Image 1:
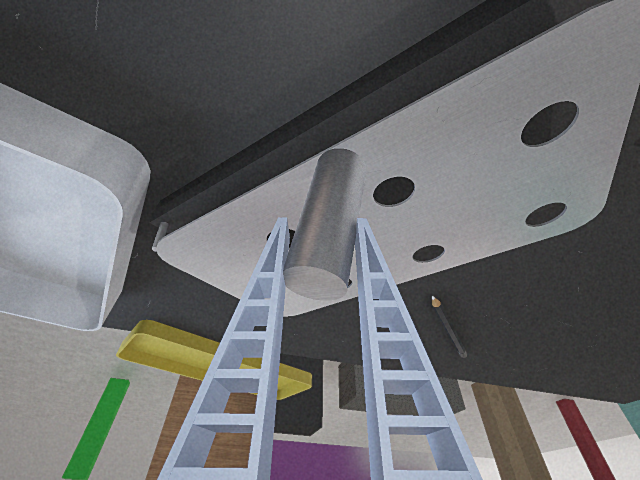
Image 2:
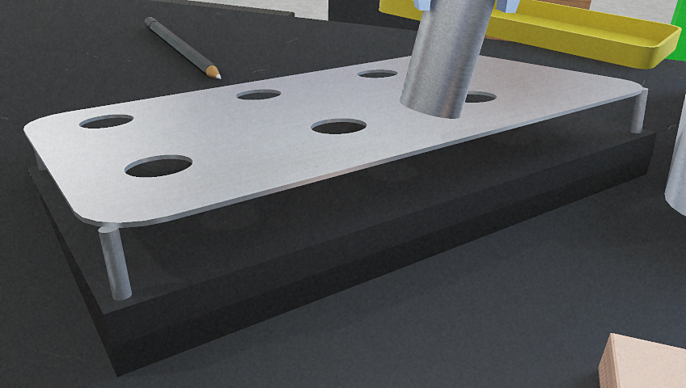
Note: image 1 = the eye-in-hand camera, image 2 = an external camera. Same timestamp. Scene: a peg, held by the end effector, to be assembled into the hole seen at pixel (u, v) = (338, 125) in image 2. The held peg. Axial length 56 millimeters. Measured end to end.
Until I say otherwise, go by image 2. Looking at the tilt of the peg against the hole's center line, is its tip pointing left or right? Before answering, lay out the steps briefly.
Tip at (429, 108)
30 mm back along its center line: (455, 19)
If it were straight, that would be at (431, 17)
The difference has a component of 24.0 px right
At about 3.15 px/mm, that's 24.0 / 3.15 = 7.6 mm
Its back end leans asin(7.6 / 30) = 15° that way, so its tip points left
Answer: Left
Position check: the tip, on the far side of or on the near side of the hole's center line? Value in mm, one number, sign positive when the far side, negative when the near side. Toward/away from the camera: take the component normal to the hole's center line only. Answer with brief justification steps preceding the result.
Image 2: tip at (429, 108), hole at (338, 125)
Image 1: tip at (341, 169), hole at (393, 192)
Let g be the gap along the axis, d the offset away from image 2's camera, and s the offset to the right in image 2
s ≈ 33.0 mm
In image 2 it looks 4.6 mm out along the axis: 0.96 g + 0.28 d - 0.02 s = 4.6
In image 1 it looks -17.8 mm across the axis (right is positive): -0.47 d - 0.88 s = -17.8
Solving: g = 12.5 mm, d = -23.9 mm
Answer: -23.9
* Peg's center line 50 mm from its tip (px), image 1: (317, 269)
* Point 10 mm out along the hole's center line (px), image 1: (398, 206)
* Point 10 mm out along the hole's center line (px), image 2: (337, 100)
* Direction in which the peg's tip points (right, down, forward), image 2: [-0.22, 0.91, 0.36]
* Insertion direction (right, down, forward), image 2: [0.04, 0.92, 0.38]
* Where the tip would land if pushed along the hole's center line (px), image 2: (429, 143)
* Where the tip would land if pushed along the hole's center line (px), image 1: (338, 151)
